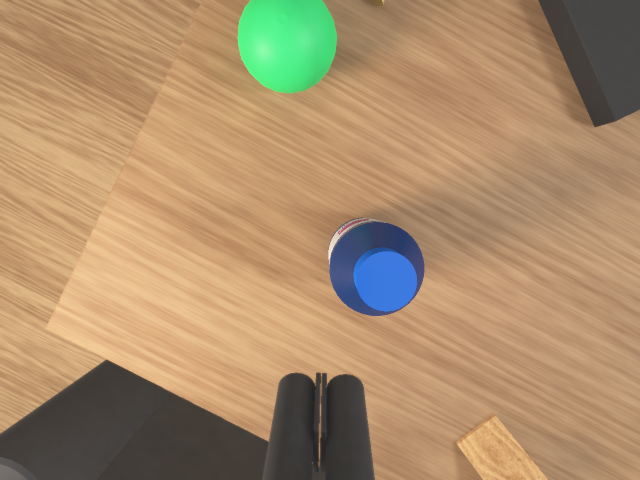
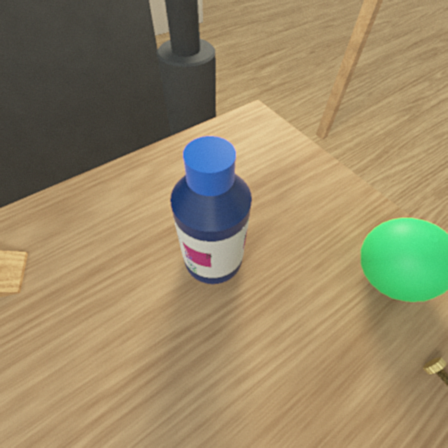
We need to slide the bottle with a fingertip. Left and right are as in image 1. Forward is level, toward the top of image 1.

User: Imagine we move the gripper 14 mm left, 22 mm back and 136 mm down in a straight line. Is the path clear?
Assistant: Yes
